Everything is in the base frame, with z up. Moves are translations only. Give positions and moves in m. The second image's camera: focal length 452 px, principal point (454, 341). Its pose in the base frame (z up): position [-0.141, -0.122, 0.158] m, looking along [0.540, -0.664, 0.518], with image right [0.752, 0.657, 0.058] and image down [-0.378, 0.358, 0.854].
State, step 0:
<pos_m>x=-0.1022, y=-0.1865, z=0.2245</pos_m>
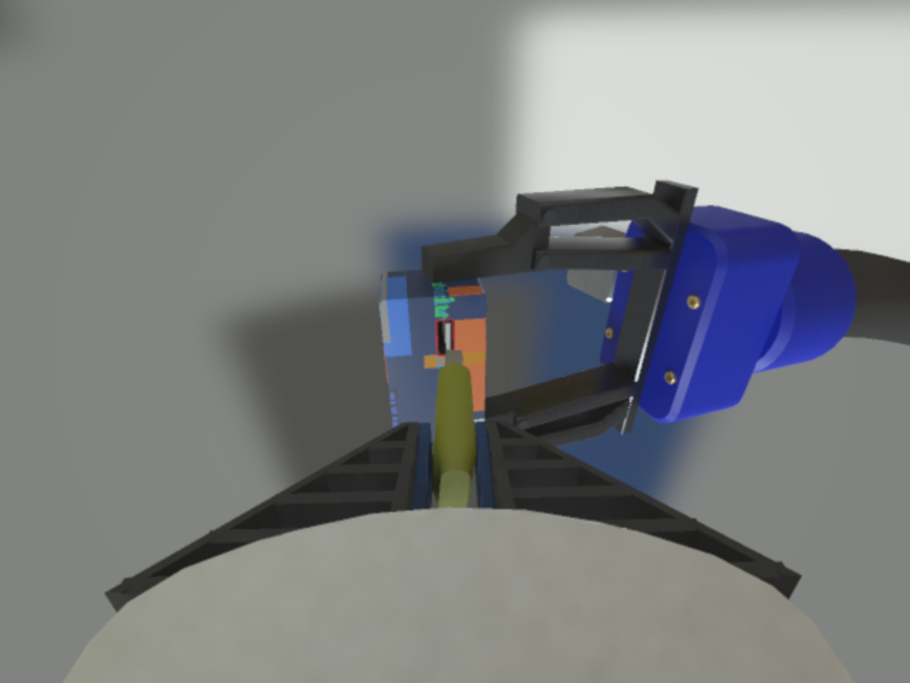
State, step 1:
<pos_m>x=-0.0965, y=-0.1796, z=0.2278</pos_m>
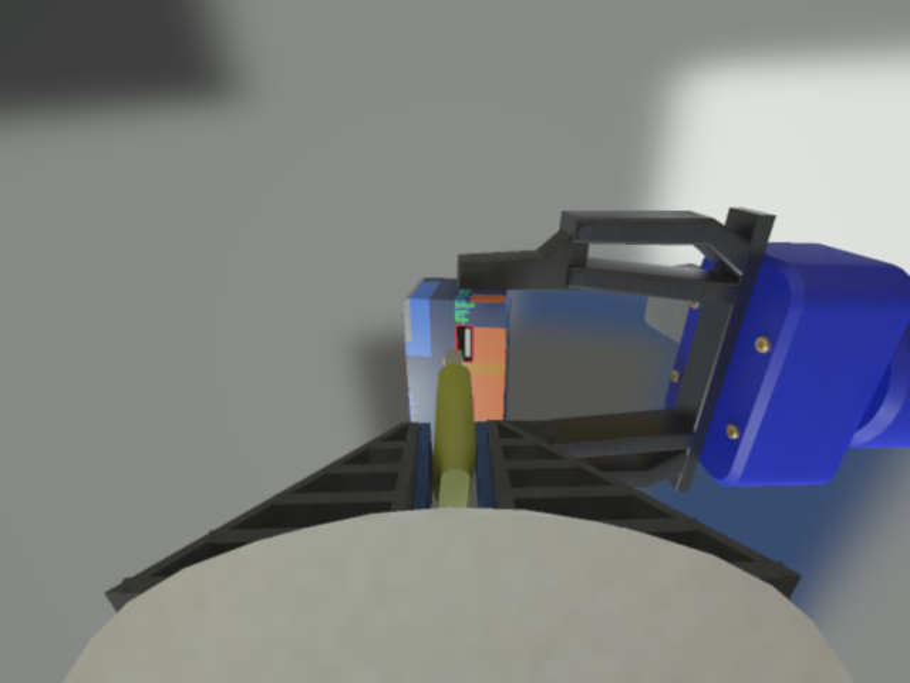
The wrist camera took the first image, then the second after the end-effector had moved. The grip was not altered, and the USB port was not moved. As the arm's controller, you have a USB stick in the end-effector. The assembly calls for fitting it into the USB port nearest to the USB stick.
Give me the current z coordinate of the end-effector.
0.2278 m
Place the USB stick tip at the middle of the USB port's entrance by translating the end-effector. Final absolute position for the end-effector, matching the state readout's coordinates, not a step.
x=-0.0801, y=-0.1930, z=0.2329
